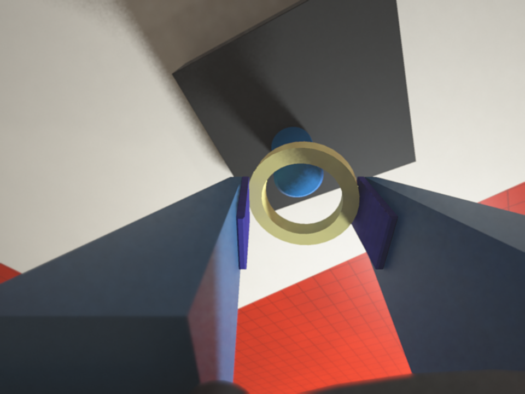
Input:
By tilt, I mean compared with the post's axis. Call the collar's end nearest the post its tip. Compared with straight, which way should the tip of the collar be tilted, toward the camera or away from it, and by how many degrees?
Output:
Toward the camera, 10°

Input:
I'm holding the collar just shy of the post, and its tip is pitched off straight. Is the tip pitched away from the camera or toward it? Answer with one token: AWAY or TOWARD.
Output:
AWAY

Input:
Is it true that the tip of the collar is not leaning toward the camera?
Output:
Yes

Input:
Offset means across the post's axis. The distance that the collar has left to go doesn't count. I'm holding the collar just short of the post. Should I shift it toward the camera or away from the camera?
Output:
I should shift it toward the camera.

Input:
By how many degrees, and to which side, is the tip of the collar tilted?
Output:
10° to the right

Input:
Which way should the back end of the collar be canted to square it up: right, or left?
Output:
It should be canted right.
